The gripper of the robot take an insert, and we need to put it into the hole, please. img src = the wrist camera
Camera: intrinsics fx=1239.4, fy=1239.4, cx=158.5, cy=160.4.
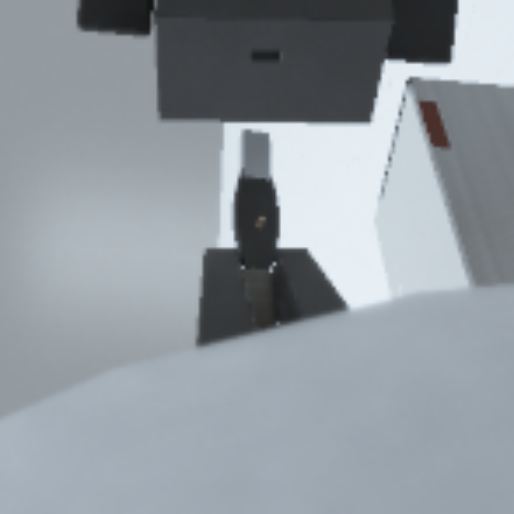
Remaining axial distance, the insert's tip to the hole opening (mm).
12 mm
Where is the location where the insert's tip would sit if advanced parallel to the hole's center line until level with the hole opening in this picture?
[254, 62]
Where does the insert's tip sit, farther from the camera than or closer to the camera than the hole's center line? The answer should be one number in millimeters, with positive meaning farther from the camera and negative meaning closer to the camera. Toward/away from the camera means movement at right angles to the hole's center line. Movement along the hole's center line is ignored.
1
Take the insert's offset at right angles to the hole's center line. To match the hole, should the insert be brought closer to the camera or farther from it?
Closer
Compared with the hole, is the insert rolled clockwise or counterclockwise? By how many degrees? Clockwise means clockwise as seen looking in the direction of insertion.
Hard to tell from this view: probably between 49° clockwise and 0°. A closer look or another angle would help.
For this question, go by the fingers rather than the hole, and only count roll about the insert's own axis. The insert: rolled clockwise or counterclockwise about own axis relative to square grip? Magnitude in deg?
Can't tell exactly from this view: probably between 37° clockwise and 12° counterclockwise. I'd look again from closer, or from another side.
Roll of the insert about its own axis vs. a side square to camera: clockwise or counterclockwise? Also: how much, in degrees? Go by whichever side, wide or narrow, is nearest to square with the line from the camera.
Unclear from this view: somewhere between 36° clockwise and 14° counterclockwise. A closer look or another angle would help.
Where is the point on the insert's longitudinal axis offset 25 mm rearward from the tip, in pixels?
[257, 300]
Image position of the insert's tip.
[254, 134]
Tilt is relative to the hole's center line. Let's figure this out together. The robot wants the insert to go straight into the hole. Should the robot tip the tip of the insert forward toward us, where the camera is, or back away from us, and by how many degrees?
Forward toward us, 3 degrees.
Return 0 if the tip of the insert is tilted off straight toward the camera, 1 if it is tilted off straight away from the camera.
1
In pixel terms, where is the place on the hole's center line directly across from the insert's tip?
[266, 128]
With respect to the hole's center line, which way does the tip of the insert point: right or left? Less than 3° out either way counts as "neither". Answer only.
neither
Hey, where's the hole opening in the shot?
[265, 56]
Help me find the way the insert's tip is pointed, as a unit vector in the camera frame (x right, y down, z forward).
[0.03, -0.81, 0.59]
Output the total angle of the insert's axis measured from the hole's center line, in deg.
3°
